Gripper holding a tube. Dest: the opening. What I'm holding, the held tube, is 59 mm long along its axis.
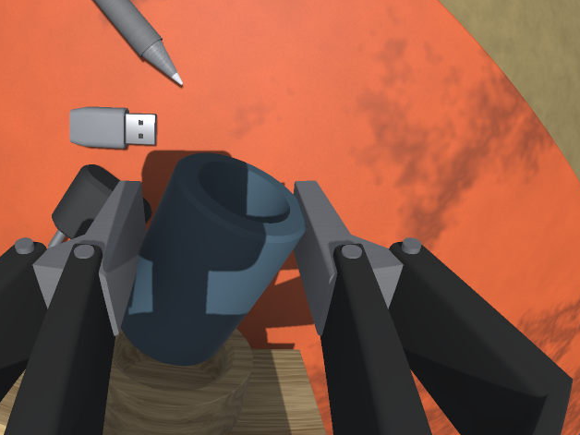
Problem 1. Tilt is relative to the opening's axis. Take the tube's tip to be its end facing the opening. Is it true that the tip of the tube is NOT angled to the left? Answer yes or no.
no
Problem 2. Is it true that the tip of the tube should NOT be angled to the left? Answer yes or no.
yes
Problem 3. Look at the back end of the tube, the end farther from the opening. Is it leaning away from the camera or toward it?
Toward it
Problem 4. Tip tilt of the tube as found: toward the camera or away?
As found, the tip is tilted 15° away from the camera.
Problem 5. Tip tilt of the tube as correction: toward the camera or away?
As correction, the tip should be tilted 15° toward the camera.
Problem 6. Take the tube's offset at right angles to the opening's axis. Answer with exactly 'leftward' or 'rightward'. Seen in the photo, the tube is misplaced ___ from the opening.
leftward
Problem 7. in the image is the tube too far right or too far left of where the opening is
too far left
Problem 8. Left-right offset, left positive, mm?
0.8 mm
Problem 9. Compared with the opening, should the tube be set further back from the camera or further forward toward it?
Further forward
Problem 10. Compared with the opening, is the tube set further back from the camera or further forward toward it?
Further back
